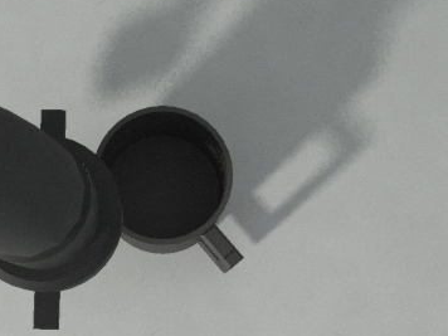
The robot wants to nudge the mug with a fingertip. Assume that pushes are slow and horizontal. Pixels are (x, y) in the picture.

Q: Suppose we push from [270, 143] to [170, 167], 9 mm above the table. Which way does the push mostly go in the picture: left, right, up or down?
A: left

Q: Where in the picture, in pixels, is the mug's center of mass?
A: [168, 192]

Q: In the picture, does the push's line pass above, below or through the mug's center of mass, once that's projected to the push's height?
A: Above it

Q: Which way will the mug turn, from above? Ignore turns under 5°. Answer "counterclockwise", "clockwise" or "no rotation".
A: counterclockwise
